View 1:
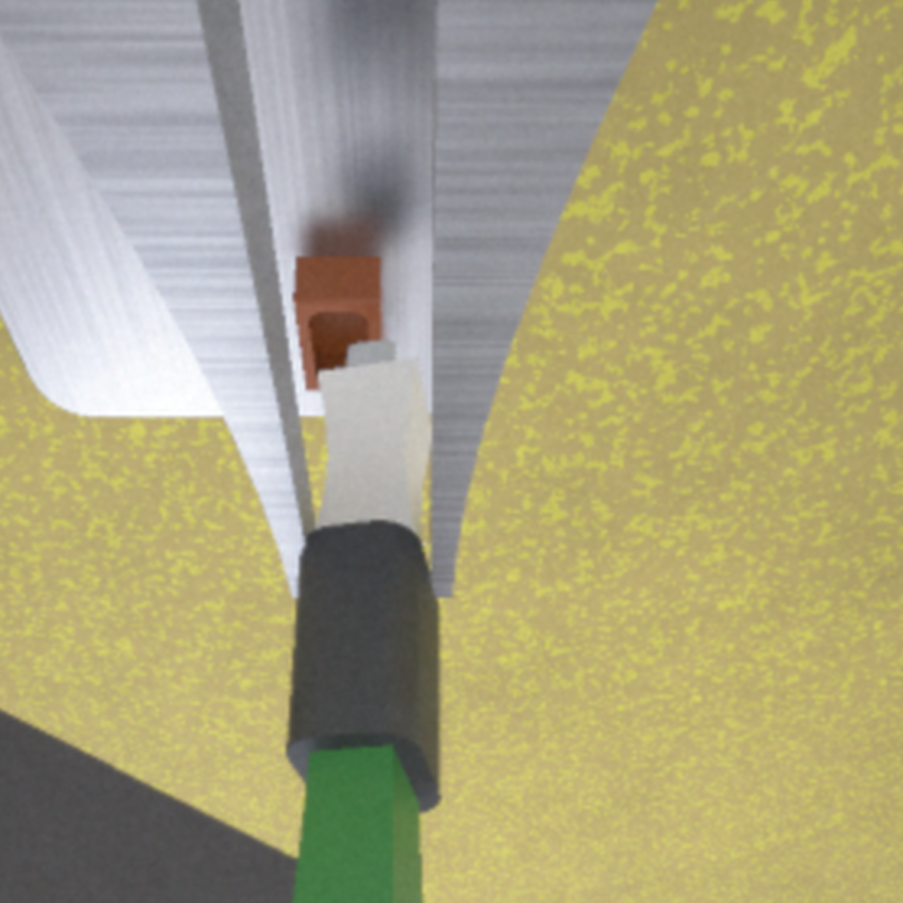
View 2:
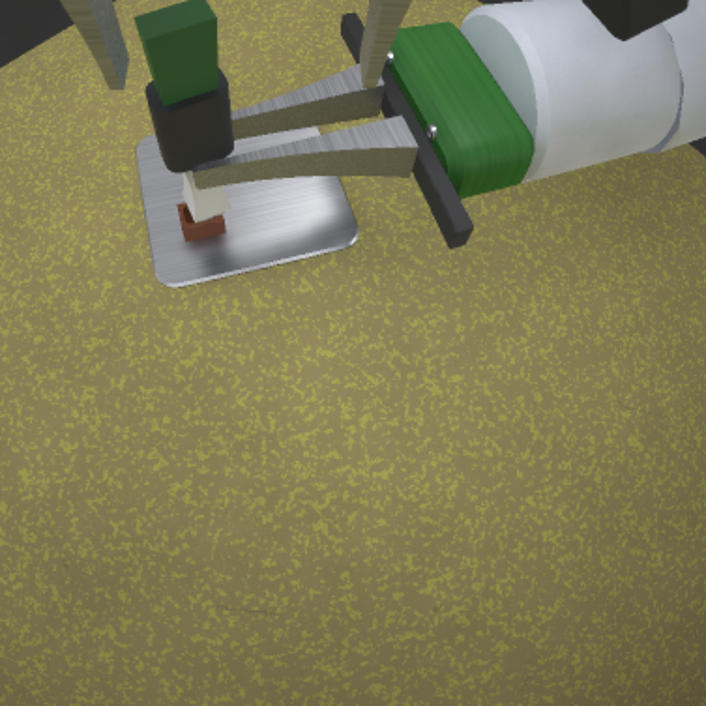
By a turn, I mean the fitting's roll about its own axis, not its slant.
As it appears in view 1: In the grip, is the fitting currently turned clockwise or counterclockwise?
Counterclockwise

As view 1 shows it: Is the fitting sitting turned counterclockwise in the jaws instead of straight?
Yes

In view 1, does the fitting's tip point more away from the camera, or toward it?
Away

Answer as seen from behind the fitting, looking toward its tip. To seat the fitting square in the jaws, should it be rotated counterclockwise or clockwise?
Clockwise

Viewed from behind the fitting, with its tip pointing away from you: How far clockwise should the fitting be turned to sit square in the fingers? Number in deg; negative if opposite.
10
